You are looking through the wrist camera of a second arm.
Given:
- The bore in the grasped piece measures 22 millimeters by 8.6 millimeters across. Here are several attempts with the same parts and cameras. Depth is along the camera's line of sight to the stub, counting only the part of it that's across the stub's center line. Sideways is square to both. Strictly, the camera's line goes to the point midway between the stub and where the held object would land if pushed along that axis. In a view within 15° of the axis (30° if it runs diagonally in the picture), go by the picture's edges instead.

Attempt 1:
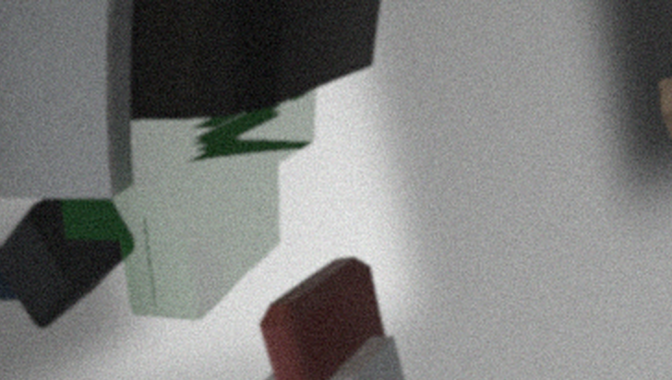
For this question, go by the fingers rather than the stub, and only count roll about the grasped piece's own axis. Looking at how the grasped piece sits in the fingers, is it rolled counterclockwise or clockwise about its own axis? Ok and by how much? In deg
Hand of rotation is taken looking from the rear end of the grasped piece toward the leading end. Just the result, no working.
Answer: 0.0°
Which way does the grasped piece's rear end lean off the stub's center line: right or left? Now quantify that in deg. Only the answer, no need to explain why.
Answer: 9.2° right
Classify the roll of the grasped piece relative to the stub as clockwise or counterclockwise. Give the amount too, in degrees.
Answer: 9.4° counterclockwise
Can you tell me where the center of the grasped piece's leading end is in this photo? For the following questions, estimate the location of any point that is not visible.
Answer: (210, 275)
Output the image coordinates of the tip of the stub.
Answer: (314, 279)
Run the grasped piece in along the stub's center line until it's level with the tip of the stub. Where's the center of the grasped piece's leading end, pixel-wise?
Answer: (215, 294)

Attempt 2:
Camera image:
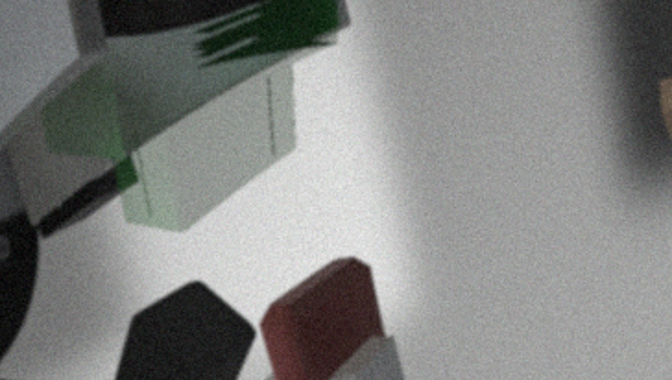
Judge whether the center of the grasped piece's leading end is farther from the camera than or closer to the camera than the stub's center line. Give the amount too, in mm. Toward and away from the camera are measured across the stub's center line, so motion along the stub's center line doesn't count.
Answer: 9.9 mm farther
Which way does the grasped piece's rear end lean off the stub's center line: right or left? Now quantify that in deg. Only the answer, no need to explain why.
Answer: 3.1° right
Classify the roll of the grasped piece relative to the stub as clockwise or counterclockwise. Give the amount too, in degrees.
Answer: 3.1° clockwise
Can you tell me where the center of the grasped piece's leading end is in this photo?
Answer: (214, 181)
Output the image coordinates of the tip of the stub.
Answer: (314, 279)
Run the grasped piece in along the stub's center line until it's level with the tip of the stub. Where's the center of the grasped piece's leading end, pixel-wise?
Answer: (237, 287)

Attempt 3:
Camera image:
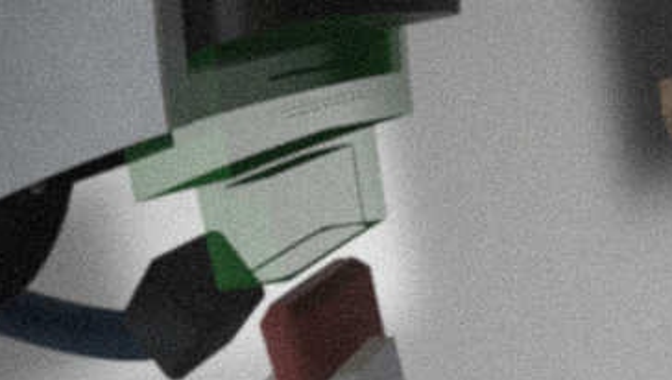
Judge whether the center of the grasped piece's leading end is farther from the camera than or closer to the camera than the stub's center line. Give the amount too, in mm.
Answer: 0.0 mm
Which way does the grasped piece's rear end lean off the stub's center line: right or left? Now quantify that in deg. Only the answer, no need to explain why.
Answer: 0.0°
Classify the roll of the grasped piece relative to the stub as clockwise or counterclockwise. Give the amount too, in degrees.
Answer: 0.0°
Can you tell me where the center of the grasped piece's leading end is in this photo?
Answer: (308, 250)
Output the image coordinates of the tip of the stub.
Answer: (314, 279)
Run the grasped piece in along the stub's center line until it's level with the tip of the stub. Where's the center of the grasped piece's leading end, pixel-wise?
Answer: (314, 279)

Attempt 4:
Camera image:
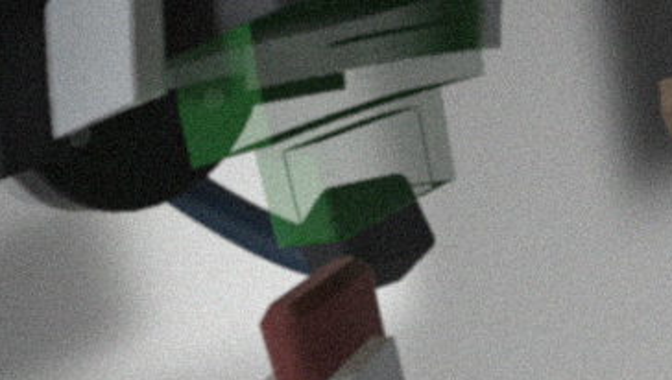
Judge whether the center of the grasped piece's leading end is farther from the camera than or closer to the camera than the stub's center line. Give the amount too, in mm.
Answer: 2.1 mm farther
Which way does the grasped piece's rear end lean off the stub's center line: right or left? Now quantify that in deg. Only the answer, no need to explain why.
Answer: 3.8° left
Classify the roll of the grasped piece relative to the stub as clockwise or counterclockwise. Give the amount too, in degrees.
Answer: 11.9° clockwise
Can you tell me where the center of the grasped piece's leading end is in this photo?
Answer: (371, 210)
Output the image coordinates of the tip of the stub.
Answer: (314, 279)
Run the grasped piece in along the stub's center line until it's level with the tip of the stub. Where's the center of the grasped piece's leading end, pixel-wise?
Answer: (379, 256)

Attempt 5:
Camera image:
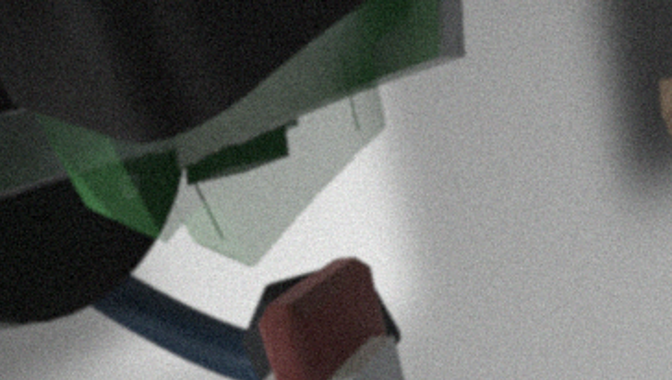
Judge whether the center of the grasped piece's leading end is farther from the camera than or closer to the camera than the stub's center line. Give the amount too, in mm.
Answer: 4.6 mm closer
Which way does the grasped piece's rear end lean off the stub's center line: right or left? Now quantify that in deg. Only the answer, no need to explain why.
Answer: 8.1° left
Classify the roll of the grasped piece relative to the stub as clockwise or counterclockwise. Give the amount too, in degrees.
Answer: 15.1° clockwise
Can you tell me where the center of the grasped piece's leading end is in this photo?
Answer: (290, 179)
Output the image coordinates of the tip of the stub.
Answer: (314, 279)
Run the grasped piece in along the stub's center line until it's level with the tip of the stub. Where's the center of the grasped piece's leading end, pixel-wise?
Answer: (312, 288)

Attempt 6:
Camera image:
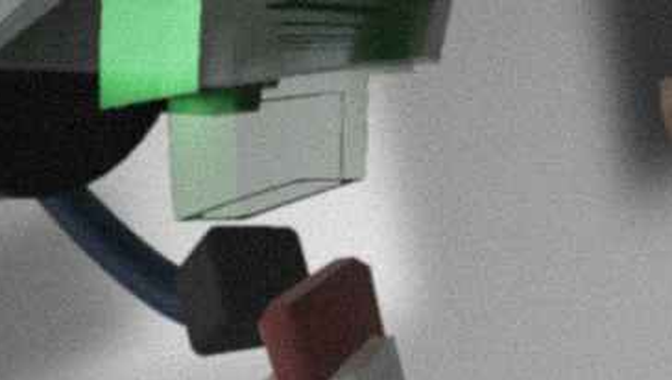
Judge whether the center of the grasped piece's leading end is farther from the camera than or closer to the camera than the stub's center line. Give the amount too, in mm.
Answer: 4.4 mm closer
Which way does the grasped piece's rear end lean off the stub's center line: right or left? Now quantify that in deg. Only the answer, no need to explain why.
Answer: 8.1° right
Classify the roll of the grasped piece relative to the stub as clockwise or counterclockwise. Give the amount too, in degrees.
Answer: 2.4° clockwise
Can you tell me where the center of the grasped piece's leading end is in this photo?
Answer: (275, 196)
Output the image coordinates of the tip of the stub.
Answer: (314, 279)
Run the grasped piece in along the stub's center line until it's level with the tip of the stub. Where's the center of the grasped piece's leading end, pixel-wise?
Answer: (296, 293)

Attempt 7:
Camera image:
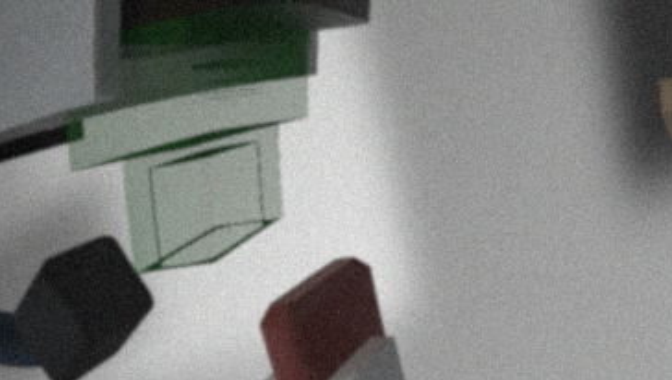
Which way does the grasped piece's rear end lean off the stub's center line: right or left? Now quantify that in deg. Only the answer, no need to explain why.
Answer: 6.7° right
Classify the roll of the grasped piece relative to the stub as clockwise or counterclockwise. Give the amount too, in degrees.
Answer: 17.2° counterclockwise
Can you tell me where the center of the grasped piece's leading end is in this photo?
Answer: (215, 242)
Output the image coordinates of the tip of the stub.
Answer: (314, 279)
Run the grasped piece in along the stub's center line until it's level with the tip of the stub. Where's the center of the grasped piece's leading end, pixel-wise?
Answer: (229, 300)

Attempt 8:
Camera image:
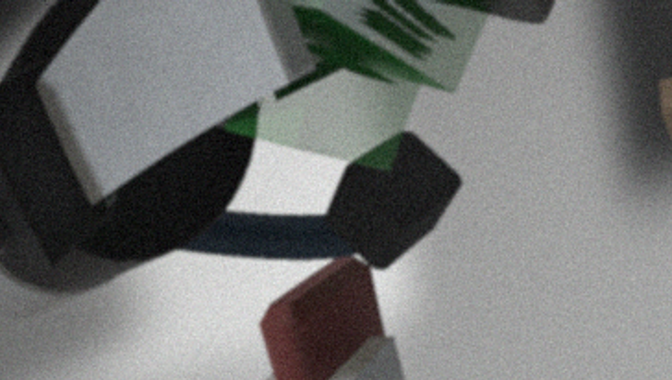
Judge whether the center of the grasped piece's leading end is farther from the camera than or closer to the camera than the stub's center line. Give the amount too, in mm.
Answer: 0.2 mm farther
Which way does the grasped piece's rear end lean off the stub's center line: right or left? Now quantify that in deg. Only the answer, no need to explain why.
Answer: 28.0° right
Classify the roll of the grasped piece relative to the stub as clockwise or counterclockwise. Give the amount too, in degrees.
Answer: 1.6° counterclockwise
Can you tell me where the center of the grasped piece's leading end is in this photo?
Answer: (313, 151)
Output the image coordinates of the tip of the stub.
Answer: (314, 279)
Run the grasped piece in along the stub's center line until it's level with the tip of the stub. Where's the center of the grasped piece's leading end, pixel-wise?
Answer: (335, 272)
